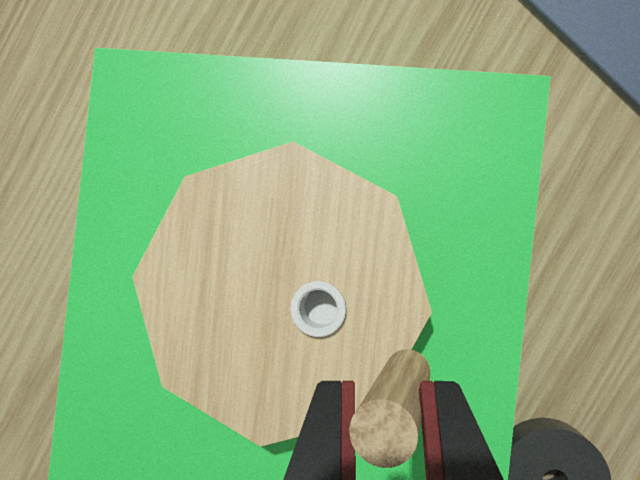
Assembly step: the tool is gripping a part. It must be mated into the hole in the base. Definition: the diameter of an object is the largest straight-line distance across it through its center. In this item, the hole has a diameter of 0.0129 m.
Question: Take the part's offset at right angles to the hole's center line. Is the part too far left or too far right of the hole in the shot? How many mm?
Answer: Right, 28 mm

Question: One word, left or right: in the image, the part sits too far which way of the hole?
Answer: right

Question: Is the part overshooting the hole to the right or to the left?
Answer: right

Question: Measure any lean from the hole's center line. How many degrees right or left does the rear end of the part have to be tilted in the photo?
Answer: 7° right.

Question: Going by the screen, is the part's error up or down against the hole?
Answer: The error is down on the screen.

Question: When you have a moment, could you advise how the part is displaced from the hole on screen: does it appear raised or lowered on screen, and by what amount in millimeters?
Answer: Lowered, 10 mm

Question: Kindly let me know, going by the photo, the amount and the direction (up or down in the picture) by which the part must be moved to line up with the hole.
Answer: Up, 10 mm
